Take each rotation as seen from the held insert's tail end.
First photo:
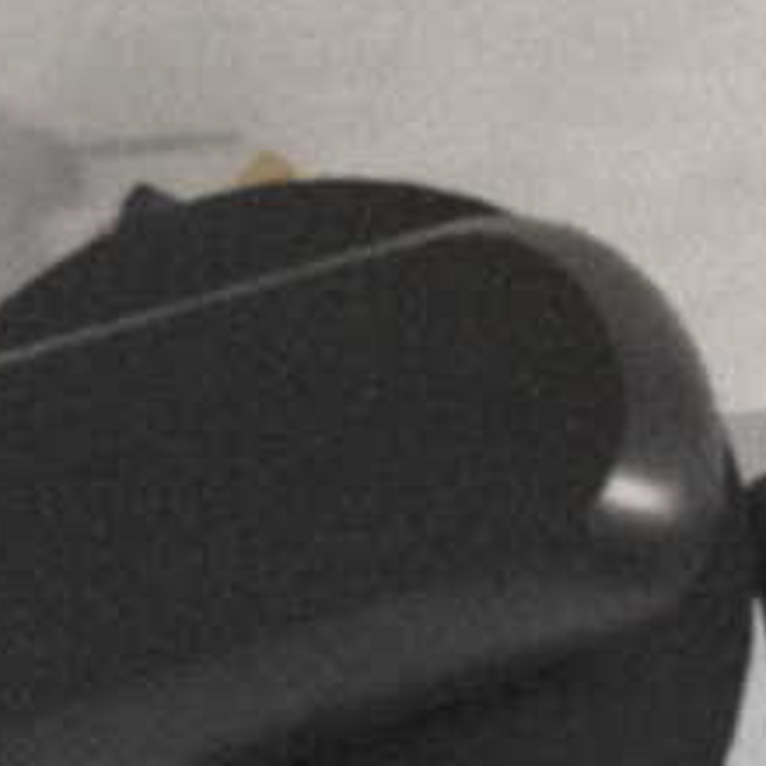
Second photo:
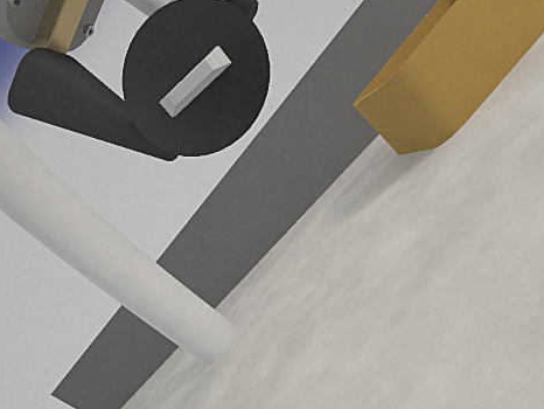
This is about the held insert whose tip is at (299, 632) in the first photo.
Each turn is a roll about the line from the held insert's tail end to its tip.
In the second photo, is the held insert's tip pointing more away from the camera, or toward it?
Toward
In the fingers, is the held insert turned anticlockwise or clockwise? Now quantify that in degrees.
Anticlockwise, 16°
